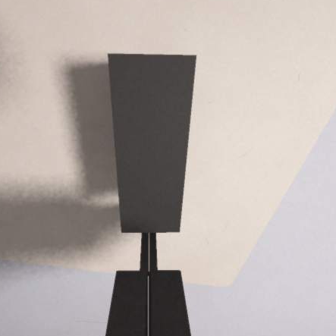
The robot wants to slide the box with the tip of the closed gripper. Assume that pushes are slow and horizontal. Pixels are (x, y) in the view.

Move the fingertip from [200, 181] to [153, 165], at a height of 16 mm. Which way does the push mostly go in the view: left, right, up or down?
left

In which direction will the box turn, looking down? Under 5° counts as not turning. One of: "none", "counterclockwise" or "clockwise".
clockwise
